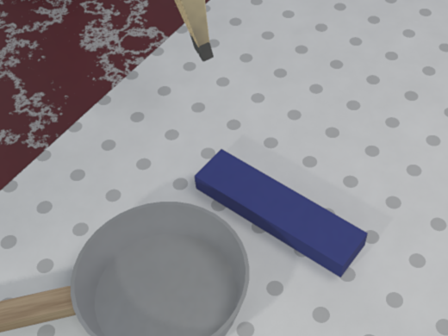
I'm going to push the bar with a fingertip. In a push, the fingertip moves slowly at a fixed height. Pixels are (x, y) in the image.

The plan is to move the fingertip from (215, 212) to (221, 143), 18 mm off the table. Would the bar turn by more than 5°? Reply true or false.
true
